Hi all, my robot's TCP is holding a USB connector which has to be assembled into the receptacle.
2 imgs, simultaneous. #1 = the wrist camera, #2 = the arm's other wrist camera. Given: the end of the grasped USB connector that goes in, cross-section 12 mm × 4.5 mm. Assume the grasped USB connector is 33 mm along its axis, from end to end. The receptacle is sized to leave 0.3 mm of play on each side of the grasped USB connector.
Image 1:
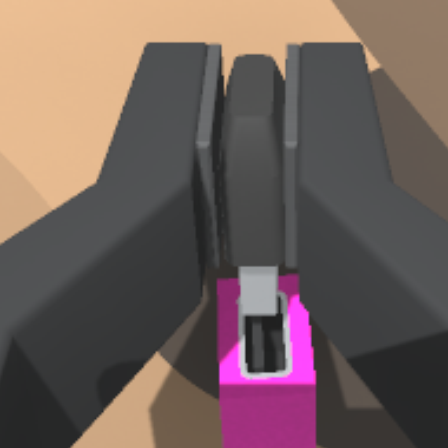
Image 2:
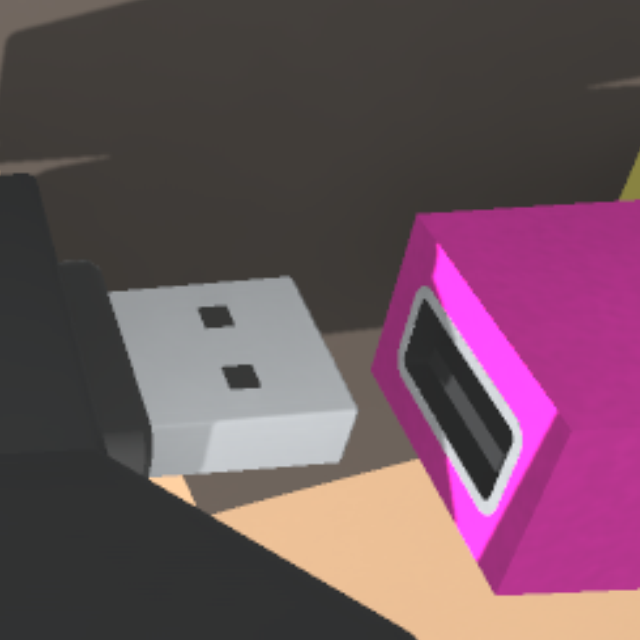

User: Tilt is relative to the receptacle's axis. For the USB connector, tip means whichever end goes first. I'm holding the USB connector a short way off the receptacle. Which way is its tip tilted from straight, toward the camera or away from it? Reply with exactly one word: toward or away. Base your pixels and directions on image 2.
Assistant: away
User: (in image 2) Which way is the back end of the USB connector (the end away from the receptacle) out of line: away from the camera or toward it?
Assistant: Toward it
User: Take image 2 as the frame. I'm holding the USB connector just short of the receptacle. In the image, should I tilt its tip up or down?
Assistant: Down
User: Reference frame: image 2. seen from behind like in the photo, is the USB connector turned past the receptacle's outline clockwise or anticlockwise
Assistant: clockwise
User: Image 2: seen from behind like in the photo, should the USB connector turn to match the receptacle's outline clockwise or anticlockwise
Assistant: anticlockwise
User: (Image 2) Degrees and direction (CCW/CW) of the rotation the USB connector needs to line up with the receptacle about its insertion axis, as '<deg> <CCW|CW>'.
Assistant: 5 CCW
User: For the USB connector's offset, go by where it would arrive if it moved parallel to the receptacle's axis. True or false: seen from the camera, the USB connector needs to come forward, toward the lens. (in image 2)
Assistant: True
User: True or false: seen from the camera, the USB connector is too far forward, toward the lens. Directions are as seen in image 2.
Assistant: False
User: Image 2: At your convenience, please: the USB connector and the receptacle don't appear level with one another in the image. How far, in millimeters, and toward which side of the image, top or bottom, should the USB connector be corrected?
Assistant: Toward the bottom, 2.2 mm
